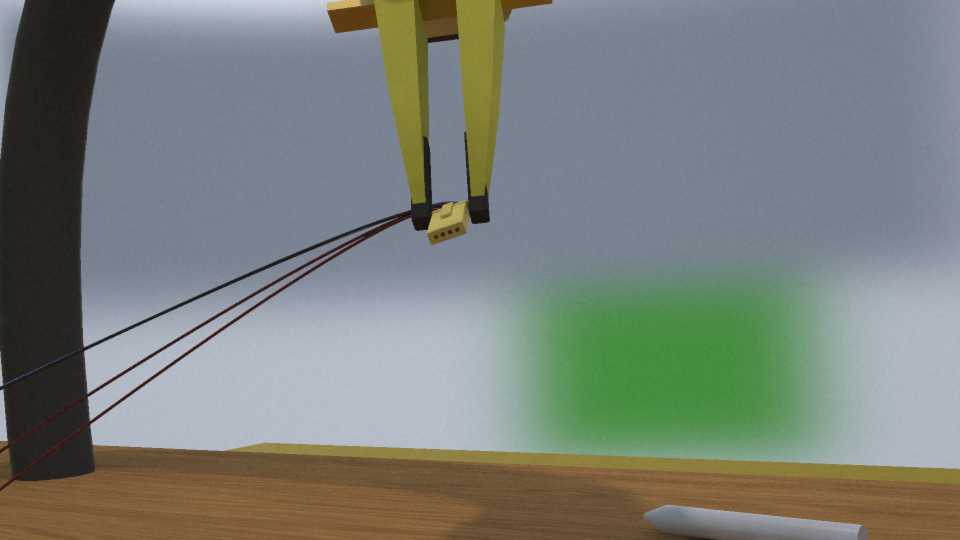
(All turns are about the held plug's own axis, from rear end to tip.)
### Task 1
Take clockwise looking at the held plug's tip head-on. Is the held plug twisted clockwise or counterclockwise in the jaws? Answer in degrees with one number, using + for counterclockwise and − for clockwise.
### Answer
13
